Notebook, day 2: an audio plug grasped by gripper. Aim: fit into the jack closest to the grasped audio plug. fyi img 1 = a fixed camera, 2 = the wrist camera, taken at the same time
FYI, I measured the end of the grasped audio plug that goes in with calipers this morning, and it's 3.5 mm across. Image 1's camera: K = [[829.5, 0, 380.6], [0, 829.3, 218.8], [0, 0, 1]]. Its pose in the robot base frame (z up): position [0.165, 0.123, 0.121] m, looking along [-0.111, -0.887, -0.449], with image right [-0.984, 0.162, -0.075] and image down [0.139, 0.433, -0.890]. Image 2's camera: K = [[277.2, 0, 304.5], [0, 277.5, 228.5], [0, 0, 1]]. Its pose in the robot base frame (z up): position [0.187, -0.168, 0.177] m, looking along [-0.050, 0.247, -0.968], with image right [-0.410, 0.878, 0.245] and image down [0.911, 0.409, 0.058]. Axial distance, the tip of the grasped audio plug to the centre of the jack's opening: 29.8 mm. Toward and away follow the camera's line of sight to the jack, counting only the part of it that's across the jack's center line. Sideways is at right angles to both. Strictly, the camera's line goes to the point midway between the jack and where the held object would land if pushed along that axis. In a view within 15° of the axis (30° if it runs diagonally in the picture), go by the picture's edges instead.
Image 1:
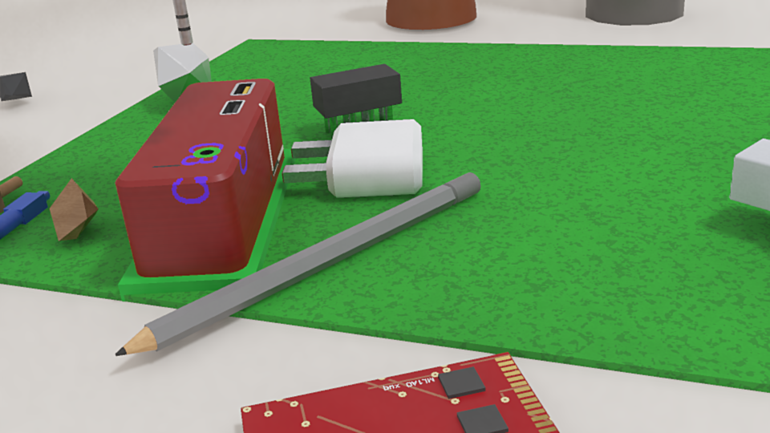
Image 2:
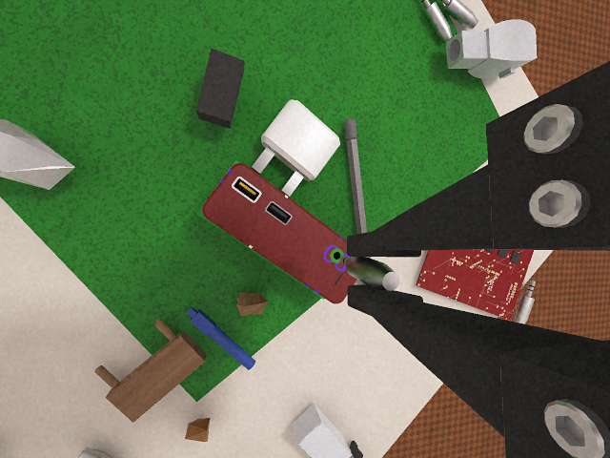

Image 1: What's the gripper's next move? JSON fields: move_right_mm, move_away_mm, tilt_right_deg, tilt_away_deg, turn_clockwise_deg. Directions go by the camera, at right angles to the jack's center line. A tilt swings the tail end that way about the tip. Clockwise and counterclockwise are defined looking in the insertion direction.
{"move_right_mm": -0.1, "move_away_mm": -9.0, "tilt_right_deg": 0, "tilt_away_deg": 0, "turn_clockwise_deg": 0}
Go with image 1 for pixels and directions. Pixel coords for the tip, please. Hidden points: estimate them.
(187, 44)
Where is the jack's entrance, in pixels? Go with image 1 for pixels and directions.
(206, 152)
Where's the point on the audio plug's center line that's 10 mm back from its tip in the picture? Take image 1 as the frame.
(180, 9)
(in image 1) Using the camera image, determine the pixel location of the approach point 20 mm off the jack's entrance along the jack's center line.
(194, 86)
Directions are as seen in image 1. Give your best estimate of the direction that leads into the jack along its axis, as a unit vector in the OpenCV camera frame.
[0.08, 0.89, 0.45]
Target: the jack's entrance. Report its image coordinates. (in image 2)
(336, 255)
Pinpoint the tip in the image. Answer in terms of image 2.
(343, 259)
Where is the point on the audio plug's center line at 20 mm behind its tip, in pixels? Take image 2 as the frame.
(363, 268)
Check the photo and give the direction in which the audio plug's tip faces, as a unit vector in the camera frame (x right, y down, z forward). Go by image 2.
[-0.24, -0.06, 0.97]
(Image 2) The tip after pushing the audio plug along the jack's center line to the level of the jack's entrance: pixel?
(322, 250)
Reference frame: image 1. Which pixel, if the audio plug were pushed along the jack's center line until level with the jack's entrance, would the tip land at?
(205, 142)
